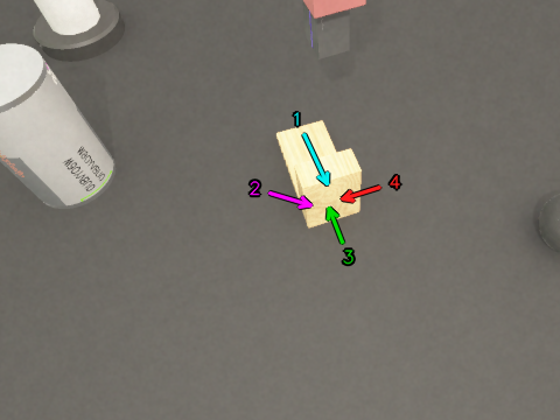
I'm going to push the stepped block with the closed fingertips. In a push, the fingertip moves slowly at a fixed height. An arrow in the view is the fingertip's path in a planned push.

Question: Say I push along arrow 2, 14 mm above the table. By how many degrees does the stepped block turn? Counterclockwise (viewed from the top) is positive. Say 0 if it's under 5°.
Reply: 33
